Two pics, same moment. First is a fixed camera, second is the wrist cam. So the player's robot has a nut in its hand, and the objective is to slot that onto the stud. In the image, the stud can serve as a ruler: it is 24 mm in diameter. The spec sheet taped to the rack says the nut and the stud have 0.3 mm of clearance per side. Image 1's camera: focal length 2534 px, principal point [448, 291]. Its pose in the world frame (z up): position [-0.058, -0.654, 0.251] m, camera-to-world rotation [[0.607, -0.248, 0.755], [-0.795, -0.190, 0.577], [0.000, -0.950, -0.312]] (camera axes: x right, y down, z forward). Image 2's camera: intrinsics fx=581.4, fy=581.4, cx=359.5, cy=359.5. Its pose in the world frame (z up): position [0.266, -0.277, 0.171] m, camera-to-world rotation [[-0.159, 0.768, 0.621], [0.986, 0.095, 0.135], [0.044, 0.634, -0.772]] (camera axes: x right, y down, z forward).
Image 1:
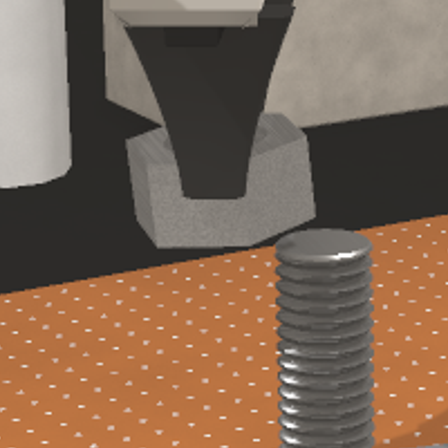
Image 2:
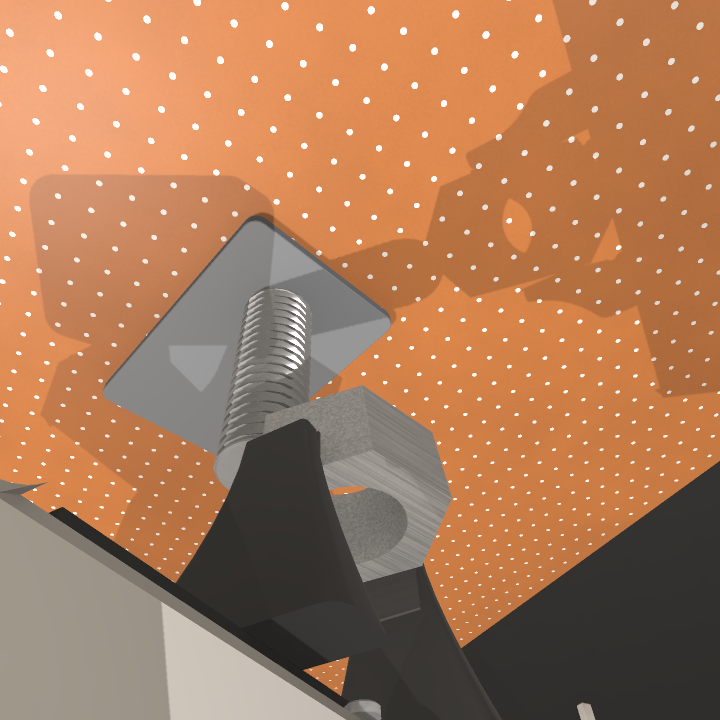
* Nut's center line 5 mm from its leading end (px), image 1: [223, 200]
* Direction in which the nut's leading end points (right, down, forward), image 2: [-0.10, -0.57, 0.82]
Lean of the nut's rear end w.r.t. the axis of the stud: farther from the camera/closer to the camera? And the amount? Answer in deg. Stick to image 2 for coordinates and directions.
5° closer
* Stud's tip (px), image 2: [260, 472]
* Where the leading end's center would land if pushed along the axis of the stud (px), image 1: [226, 241]
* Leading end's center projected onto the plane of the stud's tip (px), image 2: [341, 441]
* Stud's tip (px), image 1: [323, 242]
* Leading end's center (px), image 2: [341, 458]
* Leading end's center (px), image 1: [225, 219]
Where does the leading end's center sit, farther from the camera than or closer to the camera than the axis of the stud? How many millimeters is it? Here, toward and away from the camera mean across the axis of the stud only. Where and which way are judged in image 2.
12.5 mm closer
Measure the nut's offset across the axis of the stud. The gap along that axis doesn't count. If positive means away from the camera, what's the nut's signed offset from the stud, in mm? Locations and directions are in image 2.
-12.5 mm
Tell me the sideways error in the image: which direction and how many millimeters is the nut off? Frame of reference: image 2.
Right, 19.6 mm
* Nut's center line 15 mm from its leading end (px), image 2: [346, 507]
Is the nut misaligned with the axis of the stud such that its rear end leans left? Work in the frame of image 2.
No
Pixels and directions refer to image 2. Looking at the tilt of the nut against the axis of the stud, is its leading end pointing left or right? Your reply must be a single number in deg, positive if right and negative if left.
-3
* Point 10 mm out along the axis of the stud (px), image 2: [256, 505]
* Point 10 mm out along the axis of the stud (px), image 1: [323, 201]
